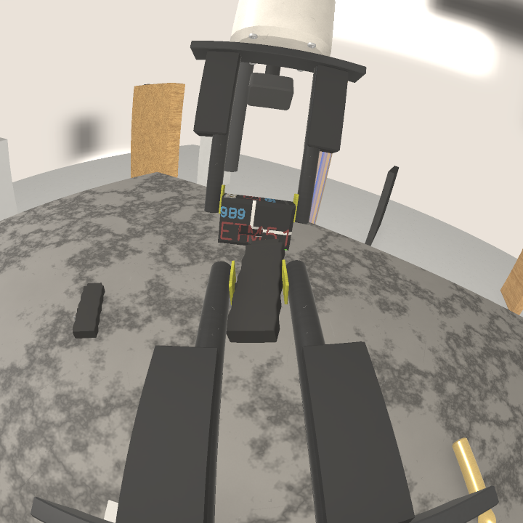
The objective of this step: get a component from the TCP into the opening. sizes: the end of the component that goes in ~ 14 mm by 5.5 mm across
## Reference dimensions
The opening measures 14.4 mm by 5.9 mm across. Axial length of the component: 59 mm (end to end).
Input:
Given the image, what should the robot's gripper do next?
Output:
Swing the component's rear end 8 degrees right and 17 degrees towards the camera, pivoting on its tip. Twist it 16 degrees clockwise, as seen from its rear end. Shift the component 8.4 mm left and 1.3 mm towards the camera. Then push it straight in.

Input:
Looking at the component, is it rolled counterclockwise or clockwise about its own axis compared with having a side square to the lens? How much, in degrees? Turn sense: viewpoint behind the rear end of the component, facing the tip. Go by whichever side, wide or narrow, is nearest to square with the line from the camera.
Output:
Counterclockwise, 17 degrees

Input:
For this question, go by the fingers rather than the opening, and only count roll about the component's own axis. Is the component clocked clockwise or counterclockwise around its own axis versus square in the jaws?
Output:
Counterclockwise

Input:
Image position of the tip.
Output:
[266, 243]

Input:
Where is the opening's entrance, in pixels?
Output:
[250, 231]

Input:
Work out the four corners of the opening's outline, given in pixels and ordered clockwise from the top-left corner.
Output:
[239, 224], [263, 227], [262, 237], [238, 234]

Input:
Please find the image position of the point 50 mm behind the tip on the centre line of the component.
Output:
[254, 318]

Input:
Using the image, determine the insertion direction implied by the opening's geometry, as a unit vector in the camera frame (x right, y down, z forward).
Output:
[-0.04, -0.37, 0.93]

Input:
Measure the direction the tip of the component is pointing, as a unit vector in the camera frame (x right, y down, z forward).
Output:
[0.09, -0.62, 0.78]

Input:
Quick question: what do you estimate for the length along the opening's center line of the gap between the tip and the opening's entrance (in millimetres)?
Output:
22.0 mm

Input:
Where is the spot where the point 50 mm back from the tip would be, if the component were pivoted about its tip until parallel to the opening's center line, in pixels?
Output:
[272, 288]

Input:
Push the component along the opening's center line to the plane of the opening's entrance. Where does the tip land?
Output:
[264, 232]
